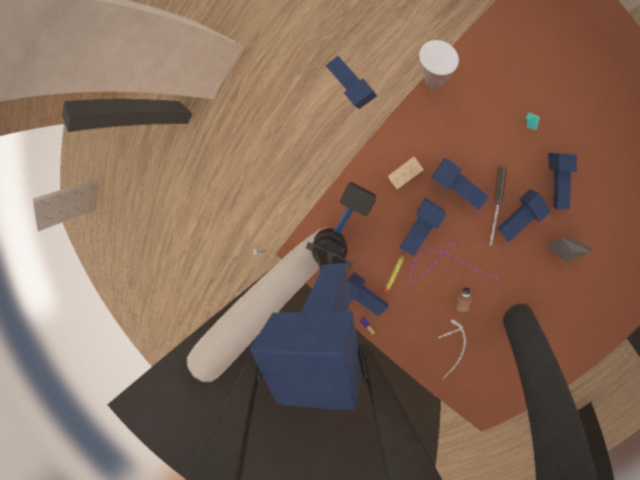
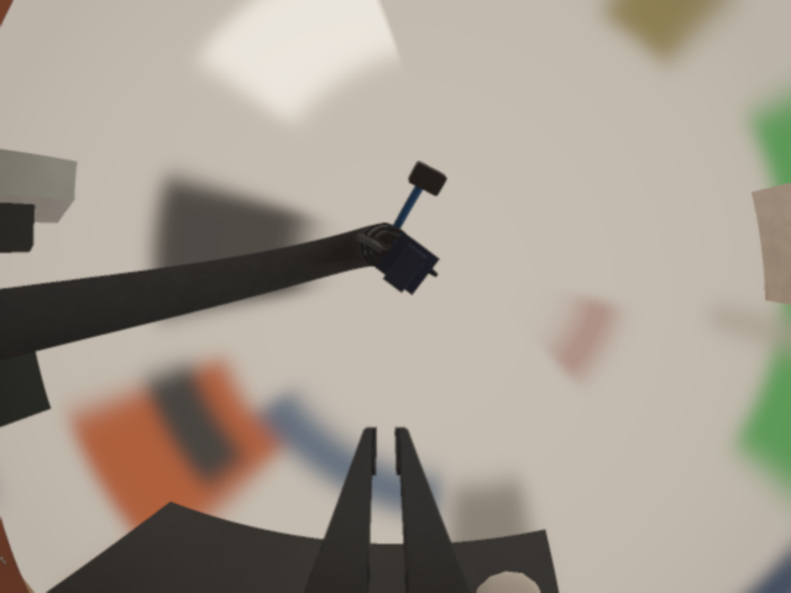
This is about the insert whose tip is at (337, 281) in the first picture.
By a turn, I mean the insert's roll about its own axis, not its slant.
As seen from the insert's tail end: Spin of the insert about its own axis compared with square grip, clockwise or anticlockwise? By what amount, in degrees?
12° anticlockwise
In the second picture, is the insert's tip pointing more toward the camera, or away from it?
toward
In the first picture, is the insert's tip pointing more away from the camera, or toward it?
away
